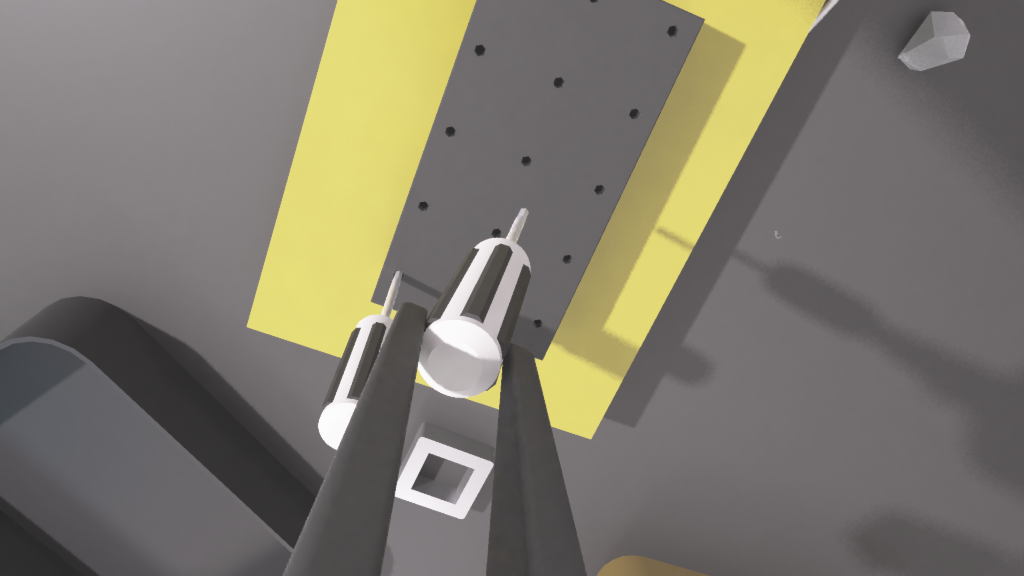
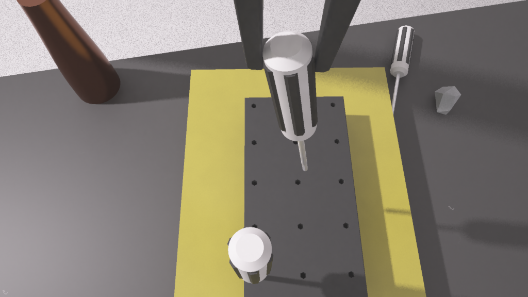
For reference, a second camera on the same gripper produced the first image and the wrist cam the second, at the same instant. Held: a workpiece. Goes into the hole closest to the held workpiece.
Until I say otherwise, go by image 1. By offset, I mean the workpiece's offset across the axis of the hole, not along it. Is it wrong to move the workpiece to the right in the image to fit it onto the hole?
No

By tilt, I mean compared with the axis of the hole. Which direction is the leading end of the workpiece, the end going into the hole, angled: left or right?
right

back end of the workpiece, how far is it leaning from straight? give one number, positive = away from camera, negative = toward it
-4°

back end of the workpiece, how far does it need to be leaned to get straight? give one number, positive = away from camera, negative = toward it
+4°

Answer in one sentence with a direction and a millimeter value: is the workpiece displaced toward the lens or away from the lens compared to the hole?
It is displaced 6 mm away from the lens.

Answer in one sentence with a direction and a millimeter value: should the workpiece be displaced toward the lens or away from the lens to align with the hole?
It should be displaced 6 mm toward the lens.
